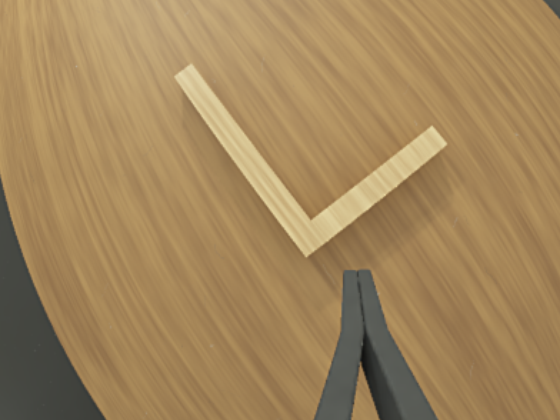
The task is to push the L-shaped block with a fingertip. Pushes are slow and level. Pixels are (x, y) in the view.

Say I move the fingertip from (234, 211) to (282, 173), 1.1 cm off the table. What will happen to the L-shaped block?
It slides along with almost no turn.
